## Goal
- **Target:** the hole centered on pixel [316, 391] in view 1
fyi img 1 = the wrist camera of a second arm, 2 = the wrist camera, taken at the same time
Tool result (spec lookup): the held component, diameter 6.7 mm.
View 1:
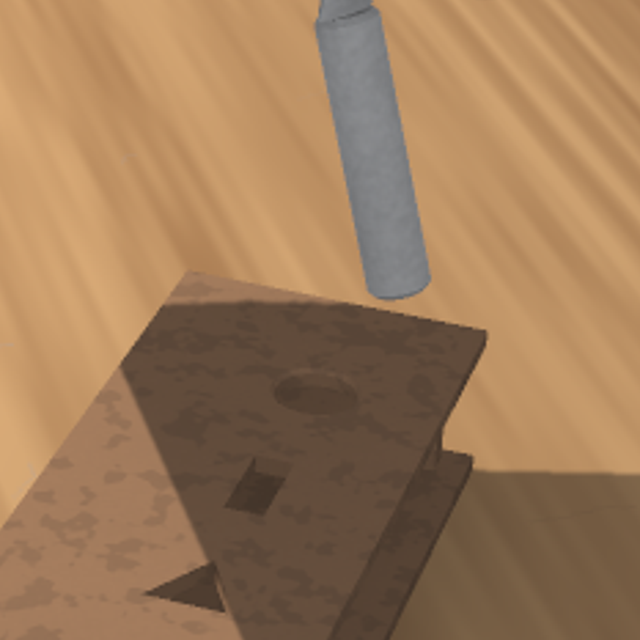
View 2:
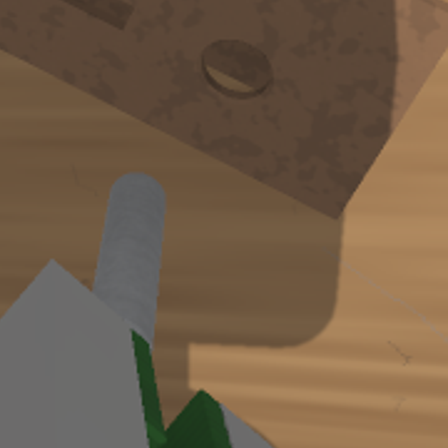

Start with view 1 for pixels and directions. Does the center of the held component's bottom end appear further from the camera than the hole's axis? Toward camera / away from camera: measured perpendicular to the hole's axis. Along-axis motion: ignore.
No

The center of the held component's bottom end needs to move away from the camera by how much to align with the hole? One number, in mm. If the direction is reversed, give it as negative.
7.3

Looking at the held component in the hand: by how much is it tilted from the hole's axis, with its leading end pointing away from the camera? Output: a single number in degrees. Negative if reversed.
-9

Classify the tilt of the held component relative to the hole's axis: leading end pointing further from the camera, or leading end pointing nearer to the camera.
Nearer

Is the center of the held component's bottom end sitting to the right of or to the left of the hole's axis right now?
Right

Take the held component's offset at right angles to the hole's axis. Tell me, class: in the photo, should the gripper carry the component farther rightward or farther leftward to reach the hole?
It should carry it farther leftward.

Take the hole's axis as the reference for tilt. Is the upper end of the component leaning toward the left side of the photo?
Yes

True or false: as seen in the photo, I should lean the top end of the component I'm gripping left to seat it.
False
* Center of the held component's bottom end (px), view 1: (400, 290)
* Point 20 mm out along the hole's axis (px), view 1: (328, 228)
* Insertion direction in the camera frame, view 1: [-0.04, 0.84, 0.54]
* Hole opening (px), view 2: (235, 72)
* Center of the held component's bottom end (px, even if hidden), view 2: (138, 196)
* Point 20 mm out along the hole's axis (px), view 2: (202, 178)
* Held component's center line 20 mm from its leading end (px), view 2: (125, 293)
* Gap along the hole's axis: 17.3 mm
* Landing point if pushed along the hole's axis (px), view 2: (171, 105)
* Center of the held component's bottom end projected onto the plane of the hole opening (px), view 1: (387, 432)

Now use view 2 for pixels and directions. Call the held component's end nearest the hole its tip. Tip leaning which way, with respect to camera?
Away from the camera.

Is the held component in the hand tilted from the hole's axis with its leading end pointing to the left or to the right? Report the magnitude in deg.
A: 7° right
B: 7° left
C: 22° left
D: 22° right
B

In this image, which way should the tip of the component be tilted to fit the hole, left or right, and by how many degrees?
Right, 7 degrees
